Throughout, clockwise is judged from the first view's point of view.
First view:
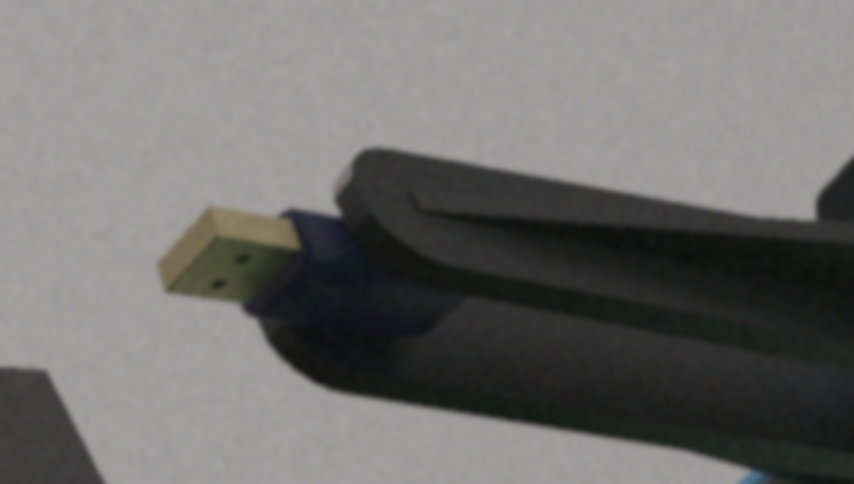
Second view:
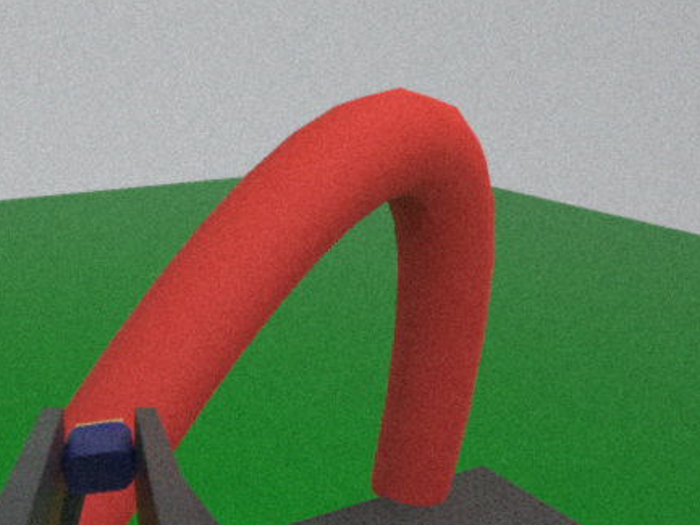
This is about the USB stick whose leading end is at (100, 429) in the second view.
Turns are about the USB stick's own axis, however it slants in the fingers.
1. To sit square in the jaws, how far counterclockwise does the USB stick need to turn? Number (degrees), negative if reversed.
8

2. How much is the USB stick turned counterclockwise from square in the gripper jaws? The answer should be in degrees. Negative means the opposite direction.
-8

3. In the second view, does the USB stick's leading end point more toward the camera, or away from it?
Away
